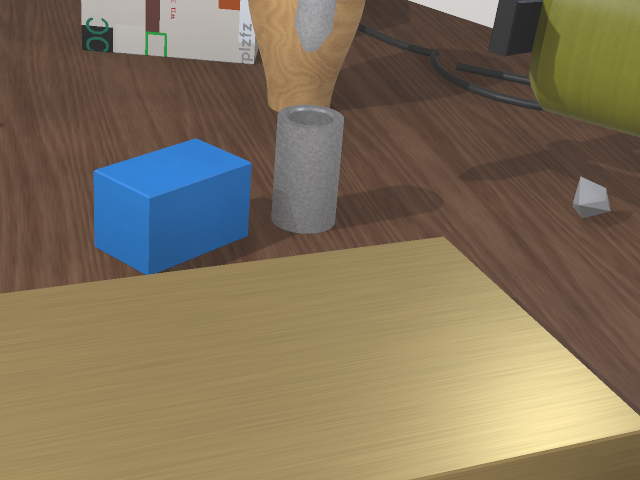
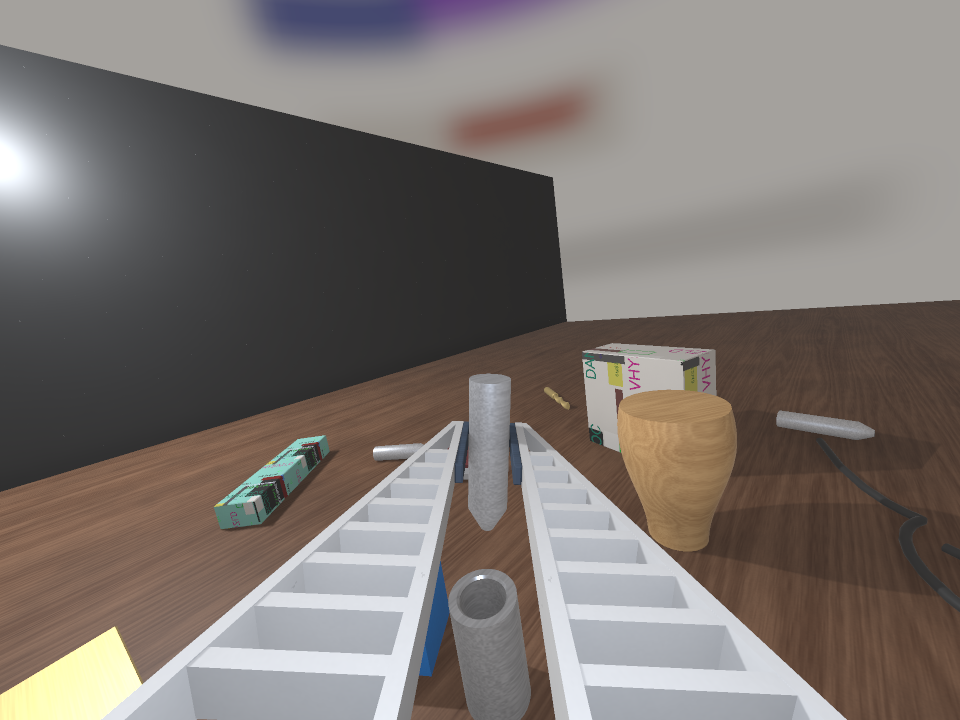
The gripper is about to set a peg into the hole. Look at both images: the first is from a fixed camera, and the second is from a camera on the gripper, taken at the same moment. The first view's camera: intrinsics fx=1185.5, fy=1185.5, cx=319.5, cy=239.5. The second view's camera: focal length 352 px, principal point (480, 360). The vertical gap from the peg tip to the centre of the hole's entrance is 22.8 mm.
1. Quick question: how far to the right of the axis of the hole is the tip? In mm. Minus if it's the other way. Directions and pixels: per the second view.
5.6
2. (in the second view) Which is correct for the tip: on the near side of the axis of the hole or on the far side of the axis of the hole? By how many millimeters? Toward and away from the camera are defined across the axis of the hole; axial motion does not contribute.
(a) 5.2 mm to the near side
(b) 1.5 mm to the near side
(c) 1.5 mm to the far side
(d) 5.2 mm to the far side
d
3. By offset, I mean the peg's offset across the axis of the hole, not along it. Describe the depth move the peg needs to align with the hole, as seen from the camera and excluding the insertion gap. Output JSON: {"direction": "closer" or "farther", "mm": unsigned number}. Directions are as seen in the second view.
{"direction": "closer", "mm": 5.2}
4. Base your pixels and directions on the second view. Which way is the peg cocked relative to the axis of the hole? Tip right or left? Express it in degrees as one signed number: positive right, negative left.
-9
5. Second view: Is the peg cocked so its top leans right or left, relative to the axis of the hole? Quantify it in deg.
Right, 9°
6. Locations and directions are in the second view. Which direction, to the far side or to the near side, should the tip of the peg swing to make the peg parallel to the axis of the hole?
Near side
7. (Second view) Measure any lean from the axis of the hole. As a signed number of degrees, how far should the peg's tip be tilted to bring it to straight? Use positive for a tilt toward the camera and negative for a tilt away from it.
+2°
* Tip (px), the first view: (309, 50)
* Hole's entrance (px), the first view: (311, 116)
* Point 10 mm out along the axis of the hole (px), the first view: (312, 90)
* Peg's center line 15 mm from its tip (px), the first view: (316, 9)
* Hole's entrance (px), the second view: (482, 595)
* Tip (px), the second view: (487, 526)
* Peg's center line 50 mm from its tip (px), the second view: (489, 392)
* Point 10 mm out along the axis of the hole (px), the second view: (478, 571)
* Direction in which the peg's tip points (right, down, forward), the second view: [-0.01, 0.98, 0.20]
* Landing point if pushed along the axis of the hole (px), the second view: (495, 580)
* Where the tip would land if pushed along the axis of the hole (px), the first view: (305, 109)
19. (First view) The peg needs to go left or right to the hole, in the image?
Right
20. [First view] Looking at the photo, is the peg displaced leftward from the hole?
Yes
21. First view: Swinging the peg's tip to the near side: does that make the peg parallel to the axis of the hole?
No
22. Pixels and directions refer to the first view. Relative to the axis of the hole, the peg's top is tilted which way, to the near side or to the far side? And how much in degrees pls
Far side, 7°
